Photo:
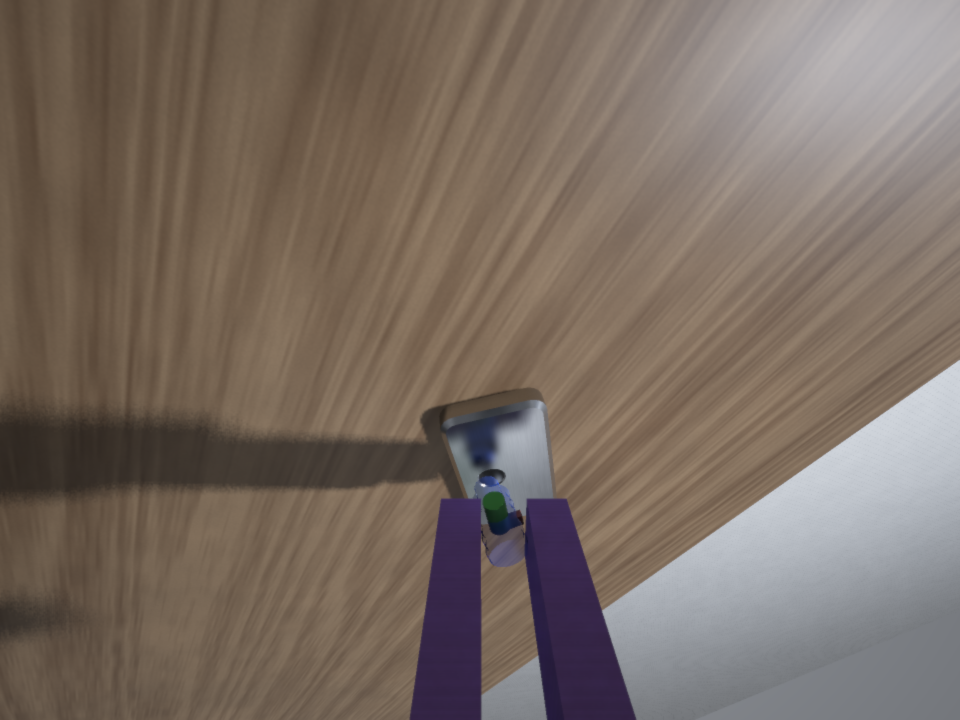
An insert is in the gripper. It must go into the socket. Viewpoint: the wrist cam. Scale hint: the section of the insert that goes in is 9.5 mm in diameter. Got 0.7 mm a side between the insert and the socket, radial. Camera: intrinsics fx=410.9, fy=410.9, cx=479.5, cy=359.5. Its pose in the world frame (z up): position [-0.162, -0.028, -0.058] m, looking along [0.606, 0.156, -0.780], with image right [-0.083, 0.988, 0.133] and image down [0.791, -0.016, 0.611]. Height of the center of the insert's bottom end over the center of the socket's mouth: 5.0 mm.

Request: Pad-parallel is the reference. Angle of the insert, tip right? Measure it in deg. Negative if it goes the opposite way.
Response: -14
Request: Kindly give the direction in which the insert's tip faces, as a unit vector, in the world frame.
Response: [0.14, -0.10, -0.98]
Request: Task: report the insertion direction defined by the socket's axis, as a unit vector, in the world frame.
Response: [0.00, 0.00, -1.00]
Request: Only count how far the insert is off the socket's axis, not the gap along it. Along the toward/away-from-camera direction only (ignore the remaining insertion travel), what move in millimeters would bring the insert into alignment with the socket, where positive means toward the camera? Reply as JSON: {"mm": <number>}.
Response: {"mm": -3.3}
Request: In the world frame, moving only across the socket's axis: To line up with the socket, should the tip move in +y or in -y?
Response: +y
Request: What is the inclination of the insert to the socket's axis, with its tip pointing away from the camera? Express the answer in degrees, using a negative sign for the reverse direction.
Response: +7
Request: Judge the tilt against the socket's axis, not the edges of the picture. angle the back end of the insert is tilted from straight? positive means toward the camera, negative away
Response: +7°
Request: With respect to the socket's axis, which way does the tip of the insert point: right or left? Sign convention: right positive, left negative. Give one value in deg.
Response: -7
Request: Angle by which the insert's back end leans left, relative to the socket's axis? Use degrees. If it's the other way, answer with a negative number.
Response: -7
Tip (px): (485, 484)
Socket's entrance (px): (491, 478)
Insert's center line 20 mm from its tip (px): (500, 527)
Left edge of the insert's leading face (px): (474, 488)
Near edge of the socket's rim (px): (490, 470)
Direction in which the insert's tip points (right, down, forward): [-0.24, -0.49, 0.84]
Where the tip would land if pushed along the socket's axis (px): (484, 474)
